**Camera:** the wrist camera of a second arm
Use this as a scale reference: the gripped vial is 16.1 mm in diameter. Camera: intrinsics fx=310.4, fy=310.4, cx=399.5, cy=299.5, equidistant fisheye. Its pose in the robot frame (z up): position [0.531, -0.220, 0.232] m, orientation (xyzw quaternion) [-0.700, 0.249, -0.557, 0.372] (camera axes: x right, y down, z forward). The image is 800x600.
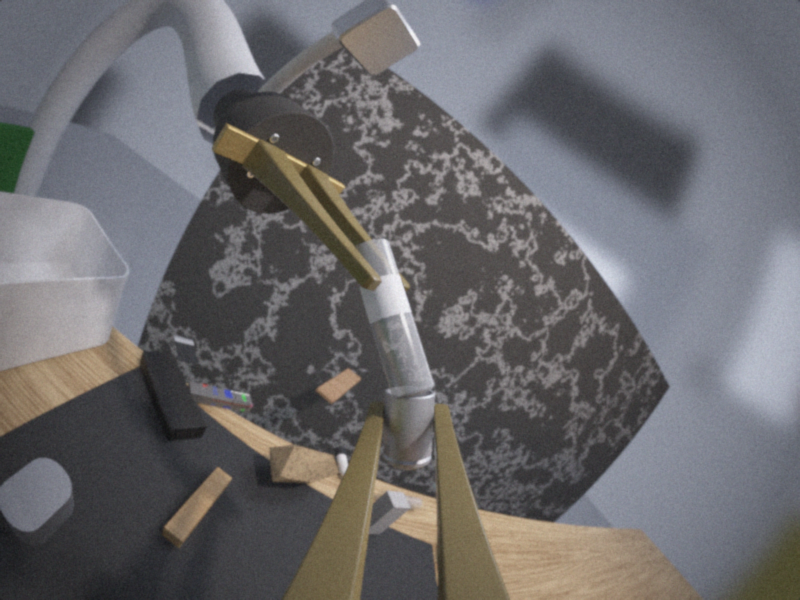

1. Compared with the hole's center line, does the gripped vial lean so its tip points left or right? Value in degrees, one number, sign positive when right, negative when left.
19.6
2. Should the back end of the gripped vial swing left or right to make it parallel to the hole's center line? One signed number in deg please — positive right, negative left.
19.6
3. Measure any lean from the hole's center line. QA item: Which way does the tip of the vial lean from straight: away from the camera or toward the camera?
The tip leans 6.1° toward the camera.
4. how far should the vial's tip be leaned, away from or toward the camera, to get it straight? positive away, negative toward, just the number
+6.1°
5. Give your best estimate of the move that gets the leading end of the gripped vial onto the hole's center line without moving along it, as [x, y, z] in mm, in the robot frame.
[12.9, 3.6, -2.6]
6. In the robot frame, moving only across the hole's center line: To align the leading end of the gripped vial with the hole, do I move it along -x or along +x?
+x
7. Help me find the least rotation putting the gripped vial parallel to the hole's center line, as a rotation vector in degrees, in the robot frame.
[20, -1, 1]
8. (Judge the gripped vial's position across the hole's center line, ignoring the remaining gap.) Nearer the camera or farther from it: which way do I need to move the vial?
Farther from it.
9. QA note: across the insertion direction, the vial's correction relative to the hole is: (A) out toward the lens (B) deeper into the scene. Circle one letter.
B
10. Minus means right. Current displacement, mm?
-2 mm
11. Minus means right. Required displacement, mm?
2 mm
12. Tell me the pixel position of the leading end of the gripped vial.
(414, 393)
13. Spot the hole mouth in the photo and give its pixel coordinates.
(410, 391)
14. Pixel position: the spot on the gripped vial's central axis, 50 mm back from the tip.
(375, 270)
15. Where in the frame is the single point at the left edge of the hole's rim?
(388, 390)
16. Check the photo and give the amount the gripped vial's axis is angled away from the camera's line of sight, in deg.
82.7 degrees
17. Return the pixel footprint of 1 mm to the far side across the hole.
0.5
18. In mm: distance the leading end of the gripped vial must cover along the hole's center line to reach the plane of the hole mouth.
3 mm
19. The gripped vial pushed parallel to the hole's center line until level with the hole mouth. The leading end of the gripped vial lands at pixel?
(413, 400)
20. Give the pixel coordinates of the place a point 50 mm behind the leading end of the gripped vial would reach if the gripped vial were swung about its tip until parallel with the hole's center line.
(418, 260)
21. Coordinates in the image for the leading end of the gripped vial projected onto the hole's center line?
(410, 385)
